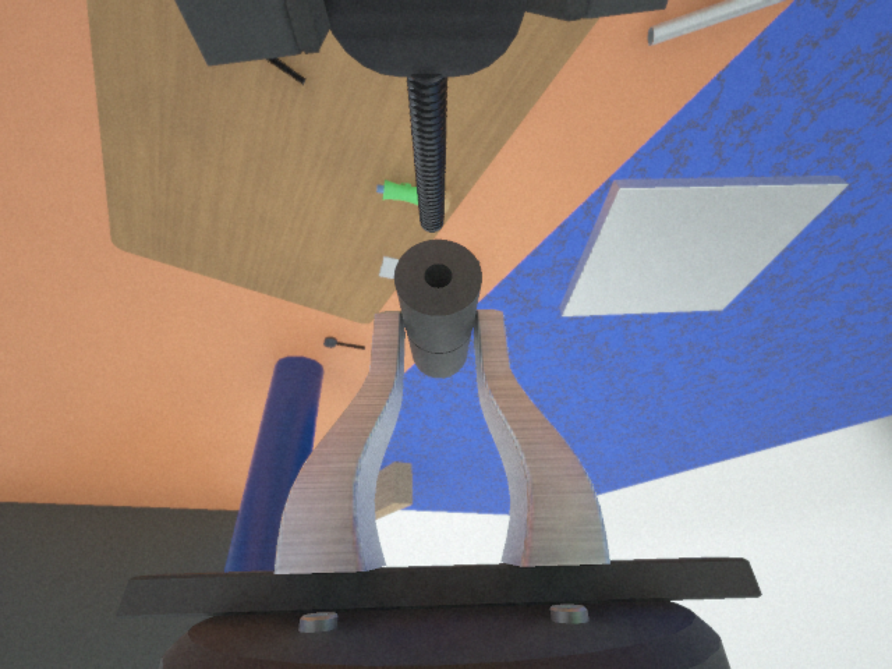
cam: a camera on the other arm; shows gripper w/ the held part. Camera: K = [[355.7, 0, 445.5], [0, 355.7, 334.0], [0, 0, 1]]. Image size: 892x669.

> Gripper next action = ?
Tilt the held part's tail end 8° farther from the camera, pivoting on its tip. Shift the held part 1 mm right and 7 mm closer to the camera. Then guide it straight in.

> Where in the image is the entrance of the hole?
[438, 275]

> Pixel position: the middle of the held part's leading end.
[432, 222]

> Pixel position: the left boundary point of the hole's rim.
[424, 276]

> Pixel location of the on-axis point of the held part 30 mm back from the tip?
[427, 83]

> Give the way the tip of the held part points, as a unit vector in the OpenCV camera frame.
[-0.02, 0.25, 0.97]

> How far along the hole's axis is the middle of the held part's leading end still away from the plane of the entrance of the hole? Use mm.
10 mm

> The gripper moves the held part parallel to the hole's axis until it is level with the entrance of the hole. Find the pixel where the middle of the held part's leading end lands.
[433, 250]

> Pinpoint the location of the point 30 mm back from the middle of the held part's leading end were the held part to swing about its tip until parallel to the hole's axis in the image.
[425, 59]

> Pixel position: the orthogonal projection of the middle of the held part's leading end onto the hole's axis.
[437, 250]
